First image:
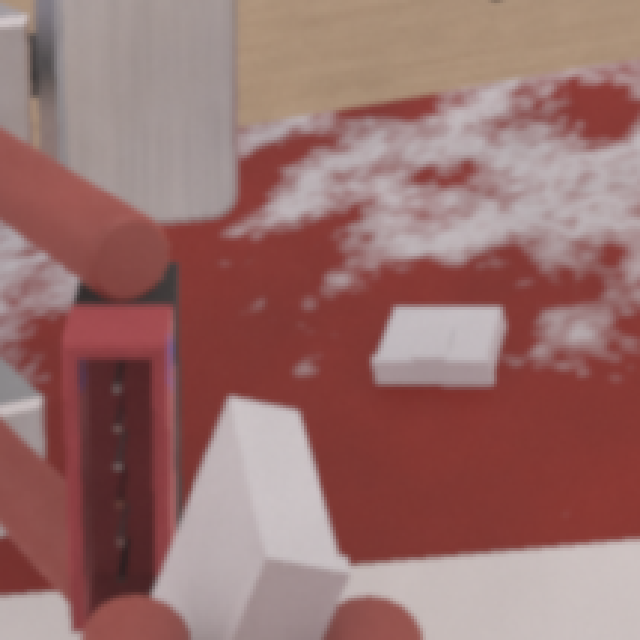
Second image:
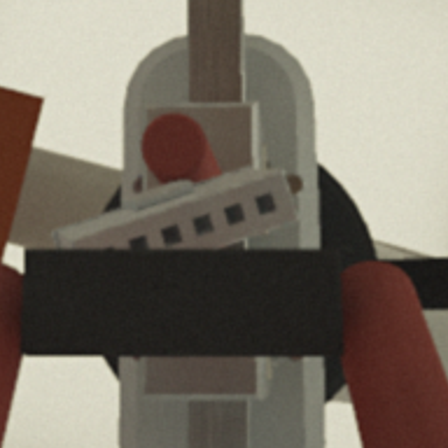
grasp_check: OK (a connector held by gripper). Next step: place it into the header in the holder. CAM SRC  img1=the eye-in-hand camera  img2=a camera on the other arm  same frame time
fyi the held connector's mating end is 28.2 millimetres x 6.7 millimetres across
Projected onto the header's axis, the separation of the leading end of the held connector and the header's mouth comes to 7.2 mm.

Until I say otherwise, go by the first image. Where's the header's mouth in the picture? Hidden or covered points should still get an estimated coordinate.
(117, 493)
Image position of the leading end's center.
(215, 522)
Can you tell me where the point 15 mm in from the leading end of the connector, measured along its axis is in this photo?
(235, 632)
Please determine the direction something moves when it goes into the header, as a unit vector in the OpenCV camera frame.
[0.01, -0.27, 0.96]
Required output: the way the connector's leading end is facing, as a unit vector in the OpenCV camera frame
[-0.13, -0.43, 0.89]
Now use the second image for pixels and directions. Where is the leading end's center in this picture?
(187, 230)
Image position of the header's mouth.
(181, 310)
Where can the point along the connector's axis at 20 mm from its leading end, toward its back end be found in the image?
(162, 223)
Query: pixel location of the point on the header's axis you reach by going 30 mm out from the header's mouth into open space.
(181, 317)
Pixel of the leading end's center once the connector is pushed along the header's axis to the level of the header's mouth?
(187, 224)
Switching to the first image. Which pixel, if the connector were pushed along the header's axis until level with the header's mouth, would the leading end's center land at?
(216, 487)
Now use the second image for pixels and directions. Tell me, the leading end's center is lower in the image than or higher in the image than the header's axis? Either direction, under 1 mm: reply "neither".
Higher
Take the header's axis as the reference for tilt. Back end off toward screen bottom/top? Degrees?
Toward screen top, 7.8°
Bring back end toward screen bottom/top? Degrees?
Toward screen bottom, 7.8°
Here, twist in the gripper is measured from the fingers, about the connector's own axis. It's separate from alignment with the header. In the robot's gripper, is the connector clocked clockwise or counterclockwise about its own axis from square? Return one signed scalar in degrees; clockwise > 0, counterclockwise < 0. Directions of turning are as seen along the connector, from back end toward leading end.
19.0
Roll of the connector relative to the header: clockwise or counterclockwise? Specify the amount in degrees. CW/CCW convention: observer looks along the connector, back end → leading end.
Clockwise, 18.3 degrees
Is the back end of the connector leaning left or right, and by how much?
Left, 9.8°
